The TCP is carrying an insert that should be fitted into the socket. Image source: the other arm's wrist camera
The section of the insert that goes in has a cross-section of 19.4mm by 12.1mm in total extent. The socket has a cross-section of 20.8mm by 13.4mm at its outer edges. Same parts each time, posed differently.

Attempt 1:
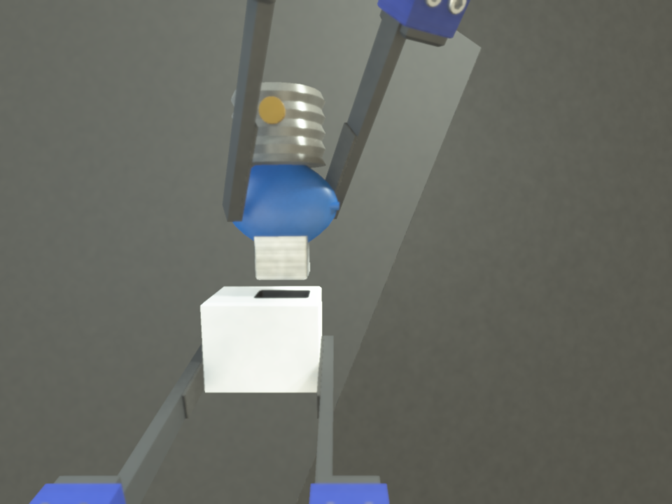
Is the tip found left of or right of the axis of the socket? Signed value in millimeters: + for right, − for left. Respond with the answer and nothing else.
0
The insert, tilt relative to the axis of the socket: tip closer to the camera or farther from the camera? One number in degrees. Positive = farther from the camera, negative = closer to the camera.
0
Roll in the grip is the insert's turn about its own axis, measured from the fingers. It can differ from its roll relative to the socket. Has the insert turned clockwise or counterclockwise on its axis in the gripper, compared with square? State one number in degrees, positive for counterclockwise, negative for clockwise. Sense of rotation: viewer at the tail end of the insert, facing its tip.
-28
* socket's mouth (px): [283, 293]
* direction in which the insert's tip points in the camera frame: [0.01, 0.99, 0.14]
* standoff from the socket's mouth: 7 mm

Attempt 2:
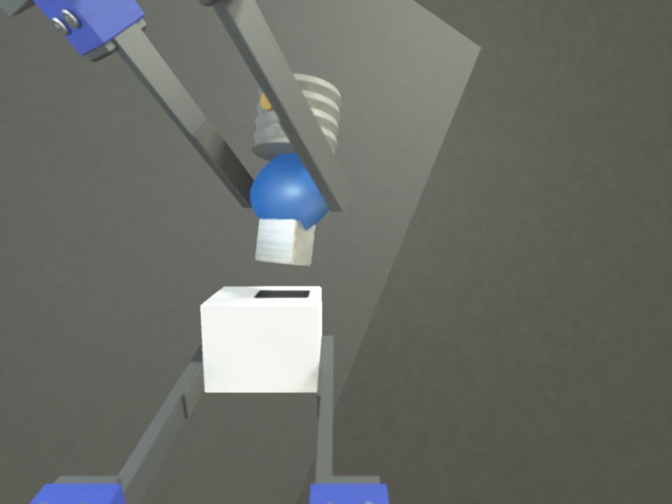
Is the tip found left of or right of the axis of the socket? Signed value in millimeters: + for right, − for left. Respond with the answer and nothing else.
0
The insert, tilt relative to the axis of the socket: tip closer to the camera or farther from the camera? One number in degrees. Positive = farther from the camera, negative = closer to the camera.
-9
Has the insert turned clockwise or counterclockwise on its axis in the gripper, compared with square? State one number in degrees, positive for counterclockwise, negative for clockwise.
+2
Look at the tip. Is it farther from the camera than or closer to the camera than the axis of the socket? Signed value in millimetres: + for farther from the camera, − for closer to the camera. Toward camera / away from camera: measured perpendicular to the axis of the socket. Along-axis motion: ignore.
0
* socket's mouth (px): [283, 293]
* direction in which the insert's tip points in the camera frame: [-0.10, 0.99, -0.04]
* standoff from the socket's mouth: 12 mm

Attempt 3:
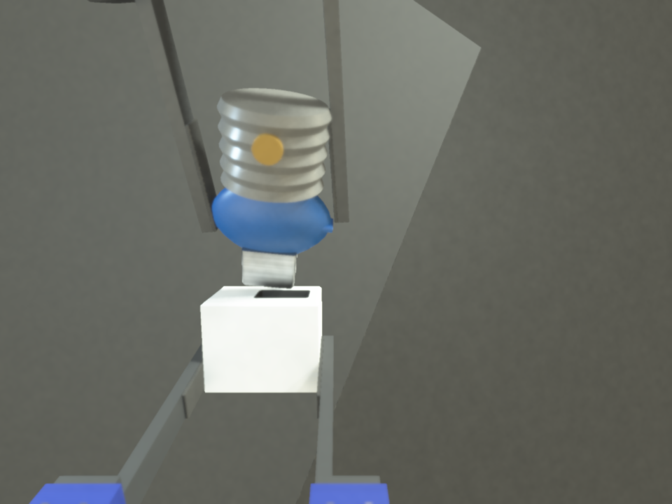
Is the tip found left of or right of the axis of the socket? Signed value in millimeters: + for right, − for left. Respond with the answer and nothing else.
-5
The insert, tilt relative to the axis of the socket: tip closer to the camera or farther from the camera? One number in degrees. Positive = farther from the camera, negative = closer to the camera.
+27
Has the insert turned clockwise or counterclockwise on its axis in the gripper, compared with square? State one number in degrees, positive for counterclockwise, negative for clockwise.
-2
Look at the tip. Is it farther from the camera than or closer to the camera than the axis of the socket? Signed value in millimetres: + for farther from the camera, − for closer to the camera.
+4
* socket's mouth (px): [283, 293]
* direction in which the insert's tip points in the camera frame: [-0.13, 0.81, 0.57]
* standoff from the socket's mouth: 6 mm

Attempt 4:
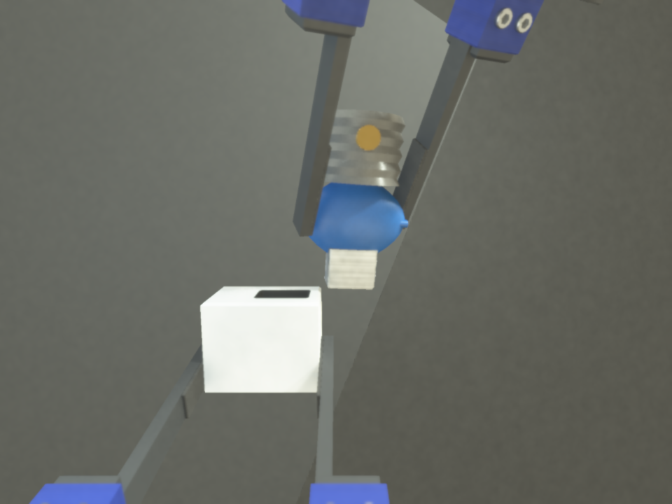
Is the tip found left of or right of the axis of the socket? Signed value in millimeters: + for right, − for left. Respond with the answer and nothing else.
+26
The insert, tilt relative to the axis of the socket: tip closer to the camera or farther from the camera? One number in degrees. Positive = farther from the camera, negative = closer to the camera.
+4
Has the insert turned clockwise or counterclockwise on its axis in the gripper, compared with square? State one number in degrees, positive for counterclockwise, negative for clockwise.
-17
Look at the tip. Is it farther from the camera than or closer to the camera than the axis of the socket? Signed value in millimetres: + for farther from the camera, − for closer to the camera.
+10
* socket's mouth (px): [283, 293]
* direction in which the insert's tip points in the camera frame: [-0.07, 0.97, 0.22]
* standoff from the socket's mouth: 1 mm
